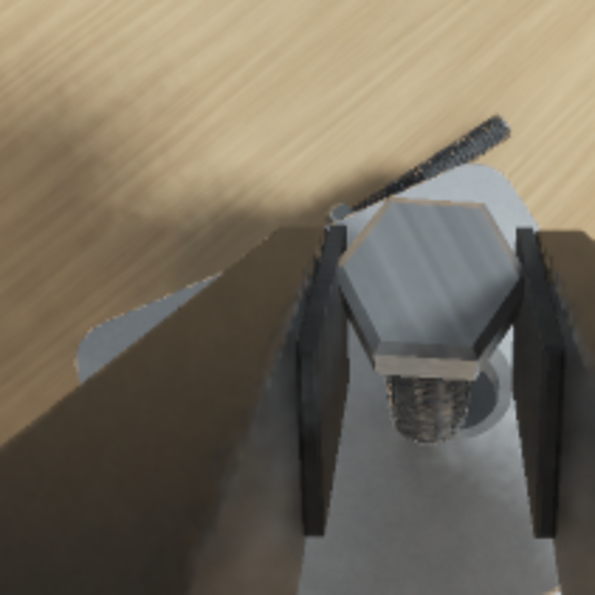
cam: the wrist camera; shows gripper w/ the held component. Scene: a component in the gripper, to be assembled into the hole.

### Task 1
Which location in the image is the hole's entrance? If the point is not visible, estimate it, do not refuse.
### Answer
[455, 384]
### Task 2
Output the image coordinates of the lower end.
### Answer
[427, 408]
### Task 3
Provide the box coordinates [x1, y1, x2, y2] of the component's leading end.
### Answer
[388, 371, 466, 444]
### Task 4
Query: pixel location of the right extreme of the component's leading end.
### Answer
[466, 410]
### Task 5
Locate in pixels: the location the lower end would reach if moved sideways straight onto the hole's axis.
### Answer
[455, 383]
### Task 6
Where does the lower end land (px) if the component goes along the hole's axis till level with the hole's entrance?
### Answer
[427, 408]
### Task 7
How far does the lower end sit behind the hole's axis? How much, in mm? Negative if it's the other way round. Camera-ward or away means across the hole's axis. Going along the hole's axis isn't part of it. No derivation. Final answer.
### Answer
-3
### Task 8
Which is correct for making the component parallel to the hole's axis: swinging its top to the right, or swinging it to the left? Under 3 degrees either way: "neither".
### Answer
neither
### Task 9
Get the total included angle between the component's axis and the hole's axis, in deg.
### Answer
0 degrees
